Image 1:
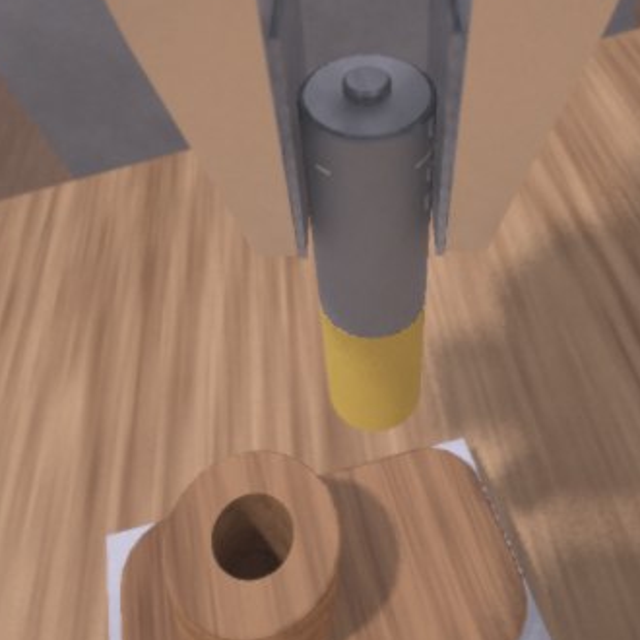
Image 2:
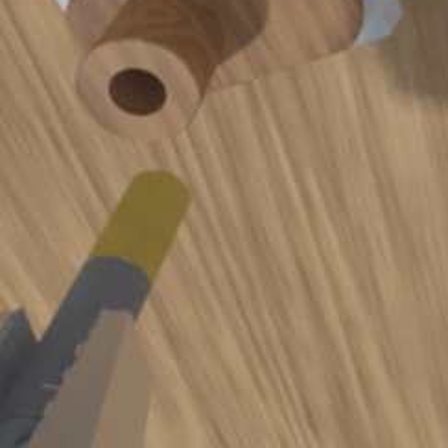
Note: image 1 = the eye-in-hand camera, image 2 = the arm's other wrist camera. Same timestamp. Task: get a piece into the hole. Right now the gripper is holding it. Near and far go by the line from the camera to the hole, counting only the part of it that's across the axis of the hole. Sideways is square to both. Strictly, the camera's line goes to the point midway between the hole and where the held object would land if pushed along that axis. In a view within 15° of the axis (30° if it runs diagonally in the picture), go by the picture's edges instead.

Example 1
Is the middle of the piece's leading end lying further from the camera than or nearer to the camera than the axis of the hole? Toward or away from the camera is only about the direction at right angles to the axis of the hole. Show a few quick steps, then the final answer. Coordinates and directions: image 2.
Image 2: tip at [161, 192], hole at [137, 92]
Image 1: tip at [374, 388], hole at [253, 534]
Let g be the gap along the axis, d the offset away from image 2's camera, and s the offset to the right in image 2
s ≈ 12.0 mm
In image 2 it looks 13.1 mm out along the axis: 0.59 g + 0.81 d - 0.05 s = 13.1
In image 1 it looks 12.6 mm out along the axis: 0.39 g - 0.68 d - 0.62 s = 12.6
Solving: g = 35.6 mm, d = -9.0 mm
So: Nearer

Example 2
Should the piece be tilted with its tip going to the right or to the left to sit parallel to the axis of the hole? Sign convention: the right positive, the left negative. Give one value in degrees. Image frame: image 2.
-2

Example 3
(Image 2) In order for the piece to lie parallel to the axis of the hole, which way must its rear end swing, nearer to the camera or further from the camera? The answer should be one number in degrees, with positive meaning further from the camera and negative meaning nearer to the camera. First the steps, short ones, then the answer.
Tip at [161, 192]
30 mm back along its center line: [83, 343]
If it were straight, that would be at [99, 332]
The difference has a component of 17.7 px further from the camera
At about 5.38 px/mm, that's 17.7 / 5.38 = 3.3 mm
Its rear end leans asin(3.3 / 30) = 6° that way, so its tip points nearer to the camera
So: -6
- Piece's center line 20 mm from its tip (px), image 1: [372, 284]
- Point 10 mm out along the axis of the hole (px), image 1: [250, 502]
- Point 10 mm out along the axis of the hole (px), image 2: [122, 118]
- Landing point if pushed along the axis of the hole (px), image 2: [209, 83]
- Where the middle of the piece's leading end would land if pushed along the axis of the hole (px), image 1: [356, 527]
